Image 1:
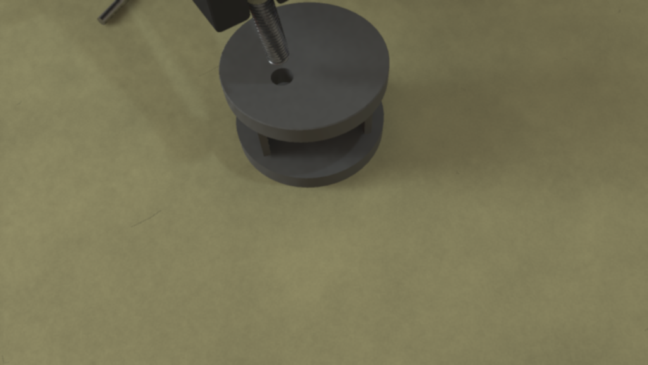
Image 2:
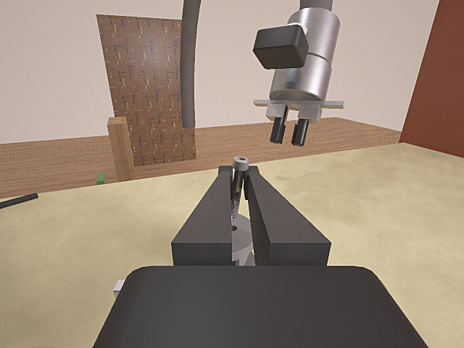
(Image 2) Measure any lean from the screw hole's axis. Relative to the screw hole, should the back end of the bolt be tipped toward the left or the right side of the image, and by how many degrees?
Toward the left side, 7 degrees
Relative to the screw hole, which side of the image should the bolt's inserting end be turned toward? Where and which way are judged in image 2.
Right
